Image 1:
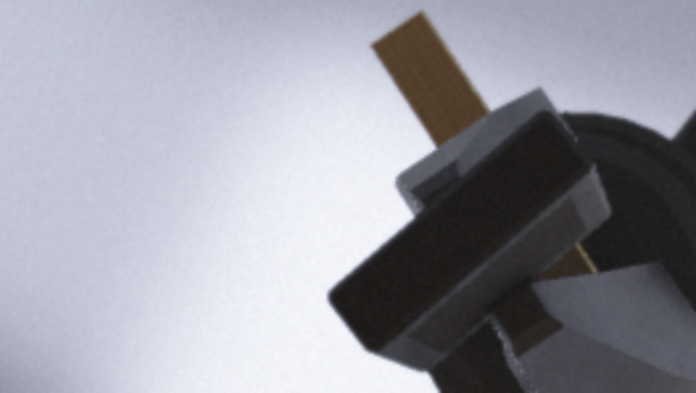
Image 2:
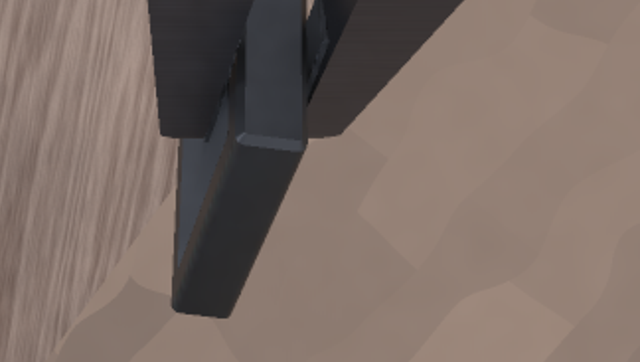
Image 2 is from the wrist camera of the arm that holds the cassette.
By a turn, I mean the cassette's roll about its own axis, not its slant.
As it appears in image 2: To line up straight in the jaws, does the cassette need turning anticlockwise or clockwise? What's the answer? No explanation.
anticlockwise

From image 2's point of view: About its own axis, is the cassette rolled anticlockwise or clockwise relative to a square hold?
clockwise

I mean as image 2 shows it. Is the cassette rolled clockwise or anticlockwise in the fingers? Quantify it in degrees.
clockwise, 7 deg

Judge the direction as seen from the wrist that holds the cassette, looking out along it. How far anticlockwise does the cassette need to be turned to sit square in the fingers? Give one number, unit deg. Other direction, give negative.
7
